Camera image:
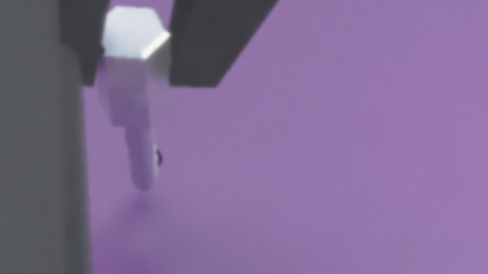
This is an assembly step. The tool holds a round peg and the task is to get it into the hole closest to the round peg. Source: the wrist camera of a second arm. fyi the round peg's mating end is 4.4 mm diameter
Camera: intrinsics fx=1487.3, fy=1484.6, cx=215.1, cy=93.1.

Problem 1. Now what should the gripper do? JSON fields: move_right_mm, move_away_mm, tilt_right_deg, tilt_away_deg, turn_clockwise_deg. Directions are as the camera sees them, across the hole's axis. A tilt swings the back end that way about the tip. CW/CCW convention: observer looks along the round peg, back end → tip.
{"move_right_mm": -0.5, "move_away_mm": 7.0, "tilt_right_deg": 12, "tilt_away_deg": -2, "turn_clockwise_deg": 0}
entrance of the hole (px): (147, 157)
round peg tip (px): (144, 184)
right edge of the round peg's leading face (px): (153, 185)
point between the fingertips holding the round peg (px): (129, 69)
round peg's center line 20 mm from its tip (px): (135, 96)
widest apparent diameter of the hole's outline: 31 px
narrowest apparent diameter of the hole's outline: 25 px
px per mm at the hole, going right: 6.3
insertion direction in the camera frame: [-0.17, 0.62, 0.77]
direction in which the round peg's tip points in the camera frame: [0.03, 0.68, 0.73]
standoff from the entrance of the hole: 3 mm
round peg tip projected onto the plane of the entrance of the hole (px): (142, 193)
